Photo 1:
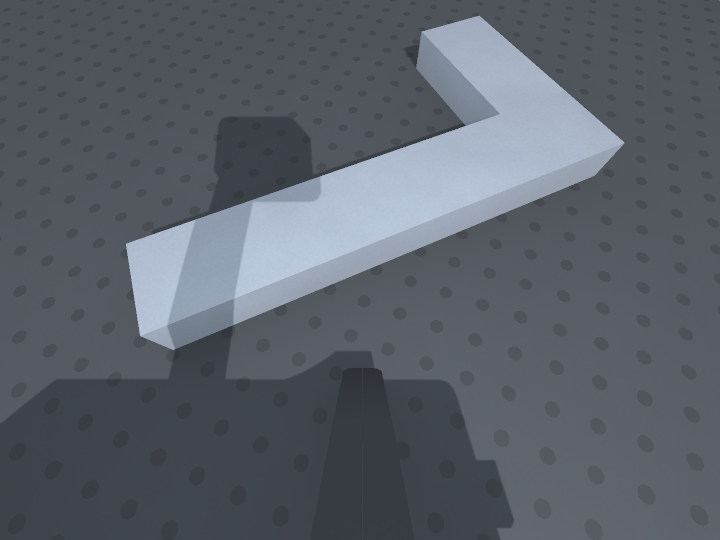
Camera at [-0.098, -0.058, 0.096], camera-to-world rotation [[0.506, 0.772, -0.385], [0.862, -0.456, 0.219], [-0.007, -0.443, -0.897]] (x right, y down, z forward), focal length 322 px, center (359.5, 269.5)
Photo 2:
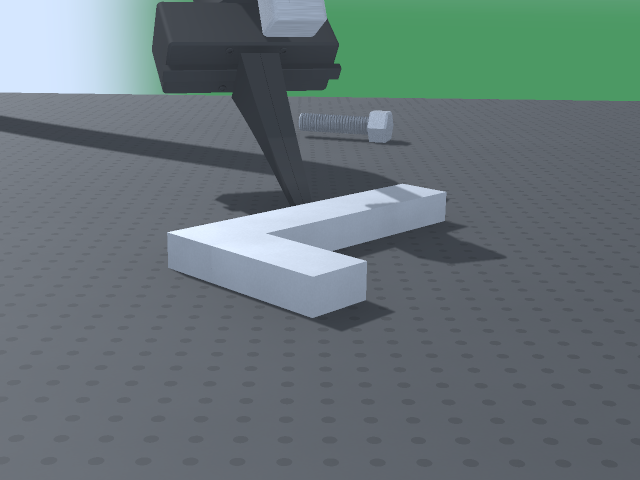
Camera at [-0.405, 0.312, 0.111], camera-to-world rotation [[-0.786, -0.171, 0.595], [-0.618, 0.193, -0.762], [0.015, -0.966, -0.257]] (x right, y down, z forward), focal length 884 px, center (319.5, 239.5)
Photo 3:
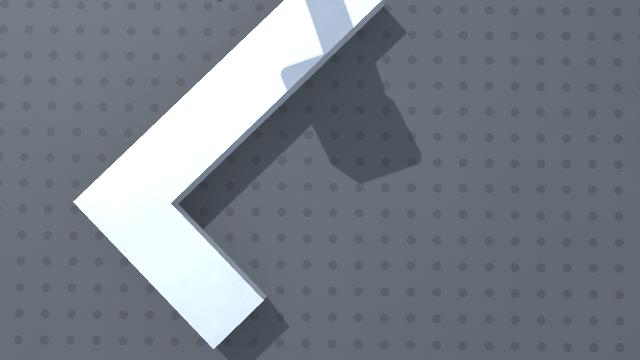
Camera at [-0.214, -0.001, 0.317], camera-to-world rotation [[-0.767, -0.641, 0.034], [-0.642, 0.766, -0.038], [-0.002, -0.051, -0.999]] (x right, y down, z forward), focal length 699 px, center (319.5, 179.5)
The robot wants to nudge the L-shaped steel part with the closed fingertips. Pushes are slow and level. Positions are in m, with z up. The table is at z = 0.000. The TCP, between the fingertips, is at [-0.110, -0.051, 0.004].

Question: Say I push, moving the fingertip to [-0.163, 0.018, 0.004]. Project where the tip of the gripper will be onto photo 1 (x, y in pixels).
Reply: [447, 154]

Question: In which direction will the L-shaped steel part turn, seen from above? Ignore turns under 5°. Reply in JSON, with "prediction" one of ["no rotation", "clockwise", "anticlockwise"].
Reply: {"prediction": "no rotation"}
